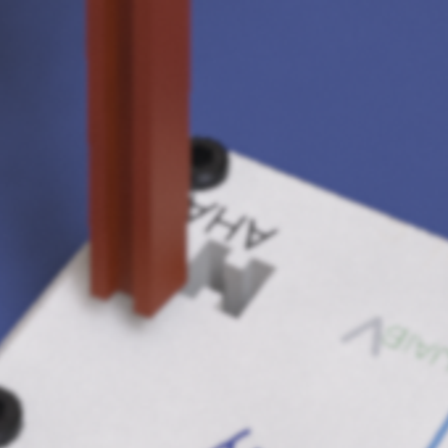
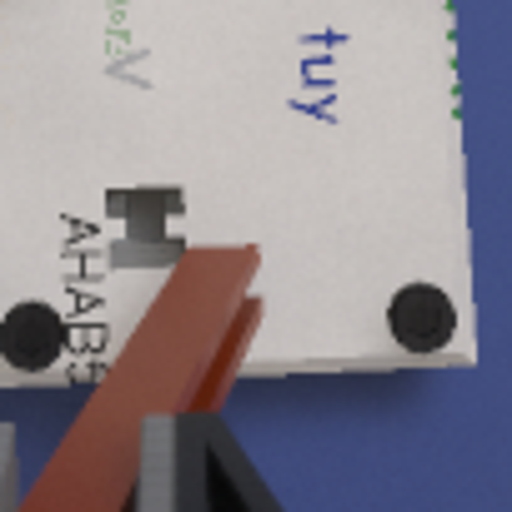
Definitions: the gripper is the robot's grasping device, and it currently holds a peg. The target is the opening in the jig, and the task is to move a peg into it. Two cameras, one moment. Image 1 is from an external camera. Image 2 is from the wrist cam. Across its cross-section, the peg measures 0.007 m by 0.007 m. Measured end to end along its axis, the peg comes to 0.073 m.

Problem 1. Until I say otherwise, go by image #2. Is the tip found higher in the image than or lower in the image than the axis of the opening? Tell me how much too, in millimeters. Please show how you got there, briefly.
Tip at (226, 280), opening at (145, 227)
Gap along the axis ≈ 3.0 mm
Pushed straight in, it lands at (225, 274)
Its miss has a component of 46.3 px toward the bottom of the picture
Scale that way ≈ 10.14 px/mm
Offset = 46.3 / 10.14 = 4.6 mm
So: lower, 4.6 mm

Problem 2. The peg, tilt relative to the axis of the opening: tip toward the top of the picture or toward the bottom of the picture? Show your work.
Tip at (226, 280)
50 mm back along its center line: (126, 462)
If it were straight, that would be at (239, 413)
The difference has a component of 53.1 px toward the bottom of the picture
At about 13.58 px/mm, that's 53.1 / 13.58 = 3.9 mm
Its back end leans asin(3.9 / 50) = 4° that way, so its tip points toward the top of the picture
So: up

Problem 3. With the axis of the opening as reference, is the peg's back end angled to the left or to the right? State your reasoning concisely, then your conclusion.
Tip at (226, 280)
50 mm back along its center line: (126, 462)
If it were straight, that would be at (239, 413)
The difference has a component of 112.7 px to the left
At about 13.21 px/mm, that's 112.7 / 13.21 = 8.5 mm
Its back end leans asin(8.5 / 50) = 10° that way, so its tip points to the right
So: left
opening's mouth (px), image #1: (223, 278)
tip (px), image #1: (139, 290)
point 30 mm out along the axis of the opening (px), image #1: (219, 58)
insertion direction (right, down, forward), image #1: [0.05, 0.77, 0.63]
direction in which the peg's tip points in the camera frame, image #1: [0.02, 0.88, 0.48]
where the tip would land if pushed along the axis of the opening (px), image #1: (140, 310)
